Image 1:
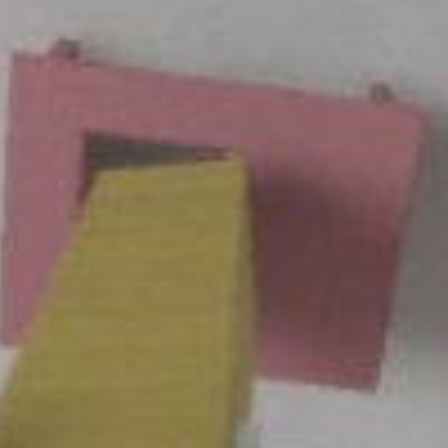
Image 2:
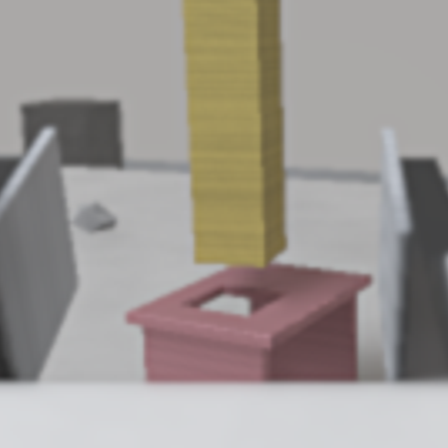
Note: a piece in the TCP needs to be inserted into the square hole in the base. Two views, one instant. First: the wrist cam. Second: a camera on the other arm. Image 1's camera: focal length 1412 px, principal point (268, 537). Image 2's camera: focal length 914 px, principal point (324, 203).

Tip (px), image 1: (179, 235)
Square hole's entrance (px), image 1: (150, 213)
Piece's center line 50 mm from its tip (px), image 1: (152, 365)
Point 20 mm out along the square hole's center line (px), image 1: (138, 254)
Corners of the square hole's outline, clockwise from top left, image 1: (86, 134), (226, 153), (210, 287), (76, 270)
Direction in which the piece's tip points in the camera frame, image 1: [0.00, -0.46, 0.89]
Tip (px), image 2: (241, 256)
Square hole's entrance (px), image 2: (234, 298)
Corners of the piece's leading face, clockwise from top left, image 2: (194, 263), (221, 246), (287, 249), (264, 267)
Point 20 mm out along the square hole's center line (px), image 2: (232, 224)
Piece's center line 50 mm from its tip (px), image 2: (235, 64)
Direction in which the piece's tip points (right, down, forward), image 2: [0.02, 0.98, 0.19]
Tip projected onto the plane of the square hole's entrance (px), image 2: (243, 293)
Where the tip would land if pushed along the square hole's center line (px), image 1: (183, 214)
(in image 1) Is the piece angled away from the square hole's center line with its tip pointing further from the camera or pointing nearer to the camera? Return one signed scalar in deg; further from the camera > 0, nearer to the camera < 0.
1
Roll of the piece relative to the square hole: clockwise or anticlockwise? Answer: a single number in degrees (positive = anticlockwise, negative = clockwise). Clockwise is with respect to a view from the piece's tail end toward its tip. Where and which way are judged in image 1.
12
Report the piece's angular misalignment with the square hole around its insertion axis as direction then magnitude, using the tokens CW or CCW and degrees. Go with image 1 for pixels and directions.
CCW 12
